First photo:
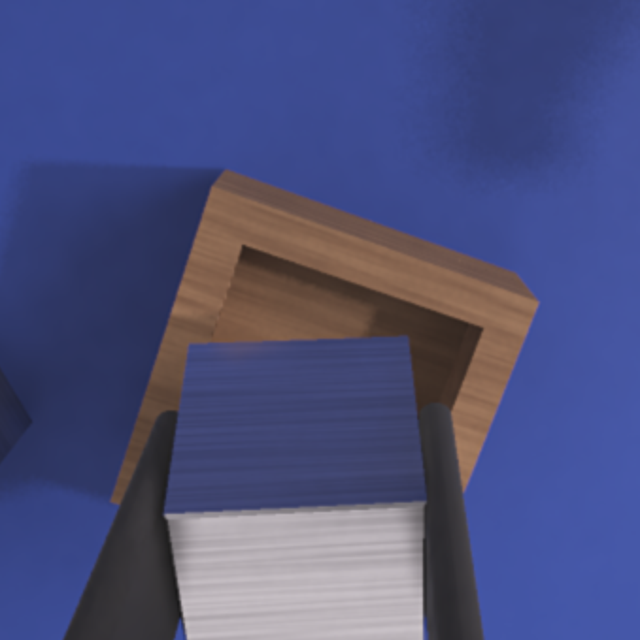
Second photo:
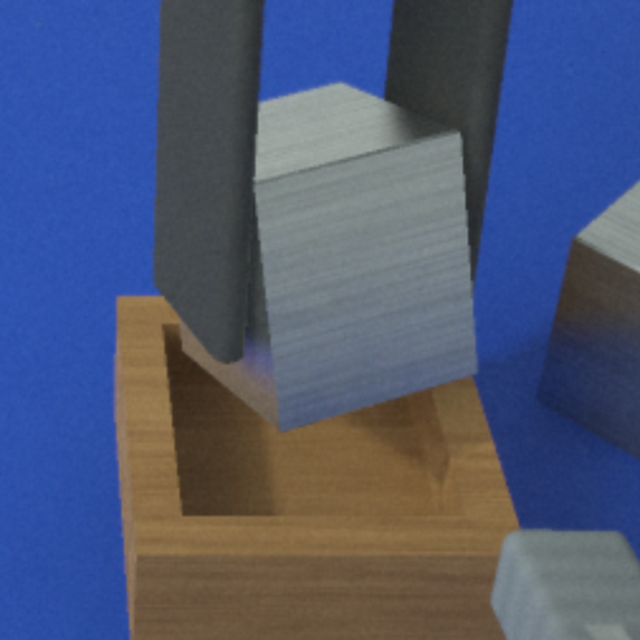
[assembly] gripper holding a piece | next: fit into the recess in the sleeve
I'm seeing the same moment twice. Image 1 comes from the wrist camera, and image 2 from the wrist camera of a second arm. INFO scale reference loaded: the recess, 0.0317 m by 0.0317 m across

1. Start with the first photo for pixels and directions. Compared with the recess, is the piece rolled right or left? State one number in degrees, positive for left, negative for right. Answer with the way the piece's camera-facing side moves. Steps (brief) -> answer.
Across its leading end, its midline runs from [200, 427] to [408, 418]
Matched to the recess, that would run from [203, 397] to [401, 447]
So it's rolled about 21° left
So: 21
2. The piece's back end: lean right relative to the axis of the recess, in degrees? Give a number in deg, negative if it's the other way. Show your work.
Leading end at [305, 423]
20 mm back along its center line: [304, 536]
If it were straight, that would be at [301, 481]
The difference has a component of 4.5 px right
At about 9.46 px/mm, that's 4.5 / 9.46 = 0.5 mm
Its back end leans asin(0.5 / 20) = 1° that way, so its leading end points left
So: 1
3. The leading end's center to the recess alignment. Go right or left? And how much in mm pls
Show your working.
Leading end at [305, 423], recess at [324, 402]
Gap along the axis ≈ 7.0 mm
Pushed straight in, it lands at [306, 406]
Its miss has a component of 18.0 px left
Scale that way ≈ 7.94 px/mm
Offset = 18.0 / 7.94 = 2.3 mm
So: right, 2.3 mm
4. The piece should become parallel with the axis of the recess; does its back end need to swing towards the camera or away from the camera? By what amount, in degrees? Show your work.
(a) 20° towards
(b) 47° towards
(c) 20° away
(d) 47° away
Leading end at [305, 423]
20 mm back along its center line: [304, 536]
If it were straight, that would be at [301, 481]
The difference has a component of 59.8 px away from the camera
At about 8.71 px/mm, that's 59.8 / 8.71 = 6.9 mm
Its back end leans asin(6.9 / 20) = 20° that way, so its leading end points towards the camera
So: a
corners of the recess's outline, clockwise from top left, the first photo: [242, 244], [484, 327], [399, 546], [165, 476]
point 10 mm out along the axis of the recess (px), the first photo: [324, 426]
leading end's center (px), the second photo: [324, 364]
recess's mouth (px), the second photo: [303, 413]
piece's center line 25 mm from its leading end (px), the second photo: [304, 166]
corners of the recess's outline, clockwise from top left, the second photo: [161, 324], [412, 322], [466, 516], [181, 516]
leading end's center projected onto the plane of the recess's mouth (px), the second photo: [319, 406]
